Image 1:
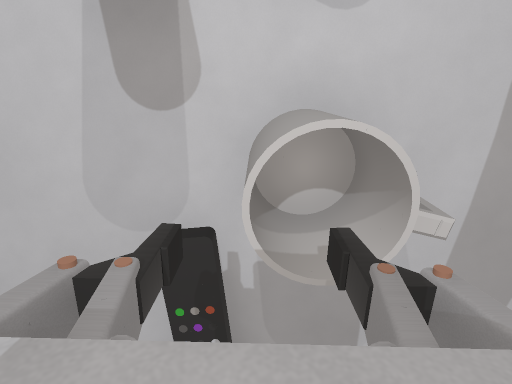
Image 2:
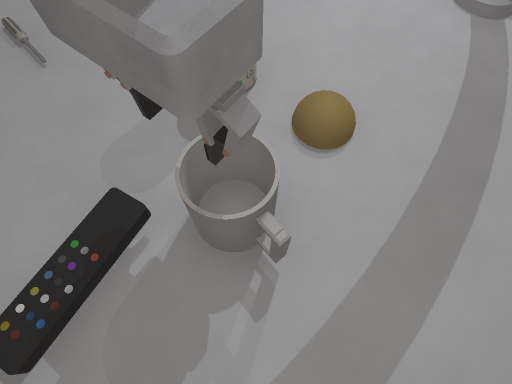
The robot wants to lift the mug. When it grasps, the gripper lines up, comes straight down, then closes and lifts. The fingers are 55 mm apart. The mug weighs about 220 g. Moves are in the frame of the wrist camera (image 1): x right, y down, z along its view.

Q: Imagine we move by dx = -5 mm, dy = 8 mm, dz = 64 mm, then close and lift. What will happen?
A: A finger hits the mug on the way in.
